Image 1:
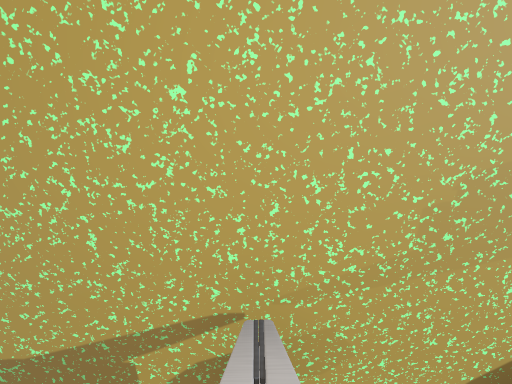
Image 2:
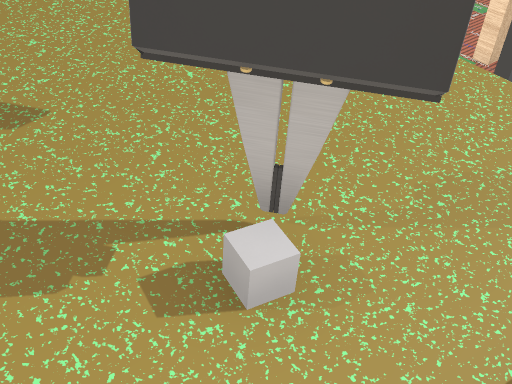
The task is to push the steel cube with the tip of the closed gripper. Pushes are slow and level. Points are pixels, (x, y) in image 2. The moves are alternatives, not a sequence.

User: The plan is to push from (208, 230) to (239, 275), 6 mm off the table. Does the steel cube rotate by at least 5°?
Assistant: Yes.

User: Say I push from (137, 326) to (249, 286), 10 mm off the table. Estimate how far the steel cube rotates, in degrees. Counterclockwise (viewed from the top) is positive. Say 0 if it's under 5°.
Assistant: 28

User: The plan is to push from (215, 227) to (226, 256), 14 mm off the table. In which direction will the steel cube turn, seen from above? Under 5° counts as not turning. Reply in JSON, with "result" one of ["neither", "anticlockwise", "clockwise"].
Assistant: {"result": "anticlockwise"}

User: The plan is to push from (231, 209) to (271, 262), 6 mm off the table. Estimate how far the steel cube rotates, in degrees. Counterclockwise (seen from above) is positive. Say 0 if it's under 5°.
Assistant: -33

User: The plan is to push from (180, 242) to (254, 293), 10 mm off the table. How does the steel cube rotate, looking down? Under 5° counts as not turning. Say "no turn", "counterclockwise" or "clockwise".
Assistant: counterclockwise

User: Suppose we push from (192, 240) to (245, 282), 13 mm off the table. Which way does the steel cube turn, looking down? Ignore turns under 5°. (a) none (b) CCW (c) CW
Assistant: b

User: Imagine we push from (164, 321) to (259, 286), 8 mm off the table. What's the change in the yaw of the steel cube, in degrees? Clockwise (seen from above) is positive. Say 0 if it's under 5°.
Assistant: -36
